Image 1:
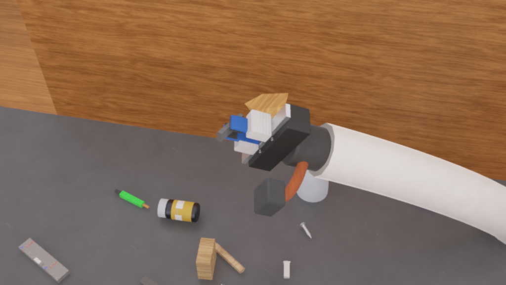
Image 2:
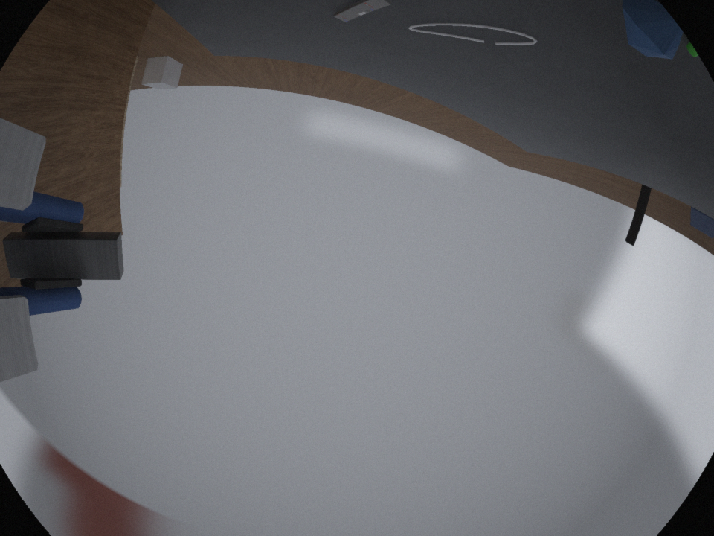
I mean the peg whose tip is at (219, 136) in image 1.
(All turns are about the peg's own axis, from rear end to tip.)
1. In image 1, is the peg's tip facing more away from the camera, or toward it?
toward
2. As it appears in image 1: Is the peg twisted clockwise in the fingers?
no
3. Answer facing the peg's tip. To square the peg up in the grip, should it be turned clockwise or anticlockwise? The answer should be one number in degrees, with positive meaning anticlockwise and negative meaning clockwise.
-28
